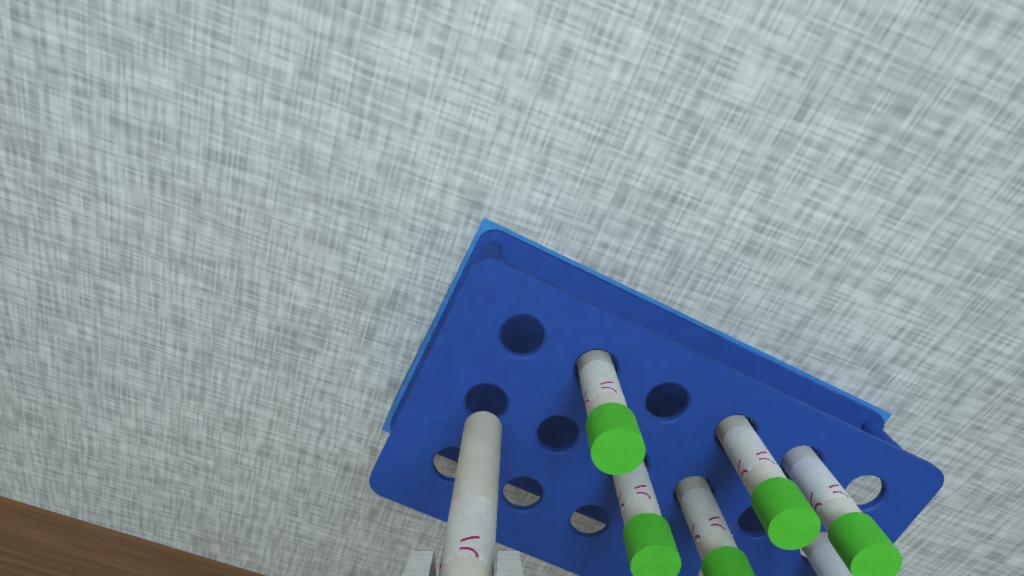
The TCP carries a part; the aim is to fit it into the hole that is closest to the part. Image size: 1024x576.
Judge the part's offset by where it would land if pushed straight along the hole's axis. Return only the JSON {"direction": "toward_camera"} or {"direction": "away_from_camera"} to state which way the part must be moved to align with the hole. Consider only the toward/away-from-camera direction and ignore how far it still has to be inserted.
{"direction": "away_from_camera"}
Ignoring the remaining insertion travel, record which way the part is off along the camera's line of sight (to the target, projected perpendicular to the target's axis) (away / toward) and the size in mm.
Toward, 1.0 mm
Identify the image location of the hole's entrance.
(486, 404)
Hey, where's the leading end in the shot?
(483, 426)
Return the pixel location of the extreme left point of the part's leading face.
(466, 424)
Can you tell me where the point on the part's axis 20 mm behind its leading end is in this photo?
(478, 471)
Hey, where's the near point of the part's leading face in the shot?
(484, 411)
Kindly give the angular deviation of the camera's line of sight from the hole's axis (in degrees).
29
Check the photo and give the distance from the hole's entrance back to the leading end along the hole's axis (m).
0.0134
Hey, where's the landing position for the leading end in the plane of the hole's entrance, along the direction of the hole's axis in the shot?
(485, 400)
